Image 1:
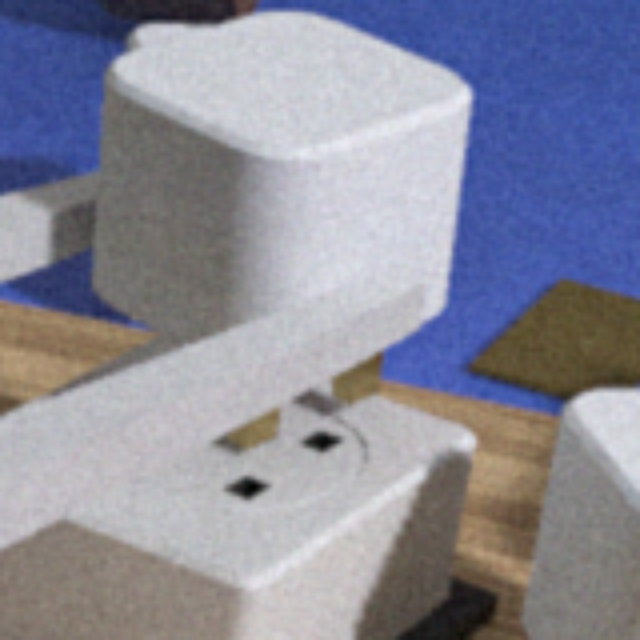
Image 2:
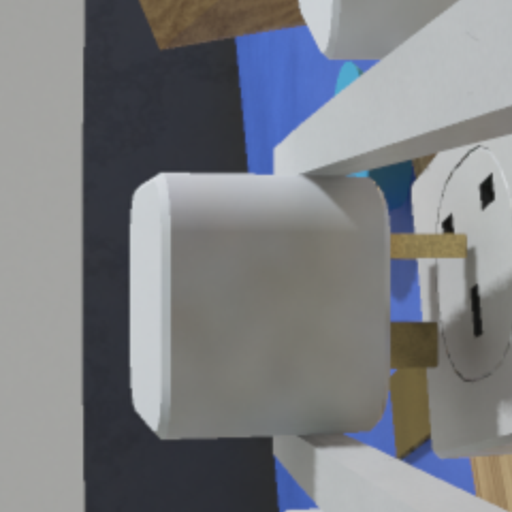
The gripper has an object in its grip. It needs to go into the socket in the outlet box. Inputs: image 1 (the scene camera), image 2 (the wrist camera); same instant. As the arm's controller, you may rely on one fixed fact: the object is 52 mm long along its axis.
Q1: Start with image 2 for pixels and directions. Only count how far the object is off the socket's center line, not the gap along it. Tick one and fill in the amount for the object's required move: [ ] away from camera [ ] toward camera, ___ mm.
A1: Toward camera, 12.2 mm
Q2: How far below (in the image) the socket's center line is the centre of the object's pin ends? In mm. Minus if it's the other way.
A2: 5.7
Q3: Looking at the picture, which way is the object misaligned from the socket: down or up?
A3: Down
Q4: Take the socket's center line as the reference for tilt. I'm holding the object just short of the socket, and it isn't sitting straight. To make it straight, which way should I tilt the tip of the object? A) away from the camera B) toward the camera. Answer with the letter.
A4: B
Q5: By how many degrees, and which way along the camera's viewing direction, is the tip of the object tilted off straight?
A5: 6° away from the camera
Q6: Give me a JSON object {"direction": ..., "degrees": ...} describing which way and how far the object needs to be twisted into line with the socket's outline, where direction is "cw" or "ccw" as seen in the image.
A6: {"direction": "ccw", "degrees": 14}
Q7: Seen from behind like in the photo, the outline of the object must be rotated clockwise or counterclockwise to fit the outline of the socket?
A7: counterclockwise
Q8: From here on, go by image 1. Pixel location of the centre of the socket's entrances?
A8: (229, 443)
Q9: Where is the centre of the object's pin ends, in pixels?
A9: (258, 393)
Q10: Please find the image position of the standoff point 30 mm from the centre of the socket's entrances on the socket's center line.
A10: (257, 253)
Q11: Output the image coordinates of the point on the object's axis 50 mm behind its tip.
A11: (287, 85)
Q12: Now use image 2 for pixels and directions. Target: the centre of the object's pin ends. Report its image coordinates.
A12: (435, 301)
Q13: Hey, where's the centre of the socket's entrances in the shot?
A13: (472, 266)
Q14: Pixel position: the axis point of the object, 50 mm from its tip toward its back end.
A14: (153, 303)
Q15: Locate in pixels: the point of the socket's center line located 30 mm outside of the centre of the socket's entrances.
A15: (294, 271)
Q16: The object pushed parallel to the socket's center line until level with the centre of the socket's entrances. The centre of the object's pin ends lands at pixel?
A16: (451, 300)
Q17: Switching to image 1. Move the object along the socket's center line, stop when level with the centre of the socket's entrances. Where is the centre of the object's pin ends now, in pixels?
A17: (256, 410)
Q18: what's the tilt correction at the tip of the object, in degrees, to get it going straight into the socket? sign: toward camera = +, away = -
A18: +5°
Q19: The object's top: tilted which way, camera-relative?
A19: Toward the camera.
